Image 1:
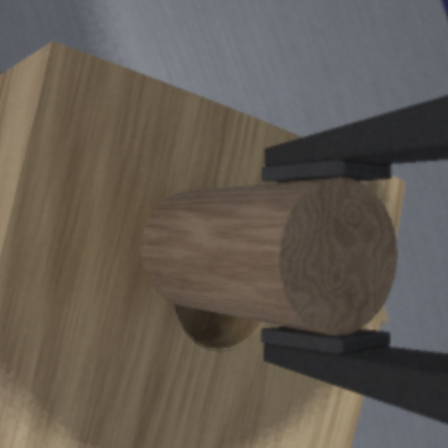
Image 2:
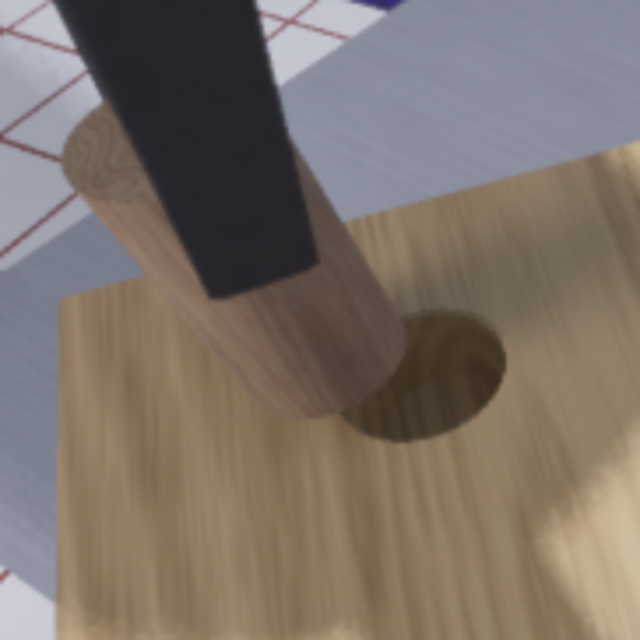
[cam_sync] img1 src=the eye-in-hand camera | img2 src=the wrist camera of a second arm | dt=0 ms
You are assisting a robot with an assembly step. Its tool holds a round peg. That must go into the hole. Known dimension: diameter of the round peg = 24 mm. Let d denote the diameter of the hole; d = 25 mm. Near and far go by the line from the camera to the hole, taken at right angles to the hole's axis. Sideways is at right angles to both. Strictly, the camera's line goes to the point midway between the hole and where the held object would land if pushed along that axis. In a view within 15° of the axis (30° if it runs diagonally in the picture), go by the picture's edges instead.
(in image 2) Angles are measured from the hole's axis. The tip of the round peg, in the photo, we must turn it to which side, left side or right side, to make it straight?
left

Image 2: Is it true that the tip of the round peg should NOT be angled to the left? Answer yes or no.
no

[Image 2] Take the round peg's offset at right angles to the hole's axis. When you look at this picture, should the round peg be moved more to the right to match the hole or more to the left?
right

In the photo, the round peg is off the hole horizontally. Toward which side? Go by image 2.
The left side

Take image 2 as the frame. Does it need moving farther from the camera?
No.

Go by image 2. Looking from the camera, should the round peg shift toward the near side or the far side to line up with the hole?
Near side
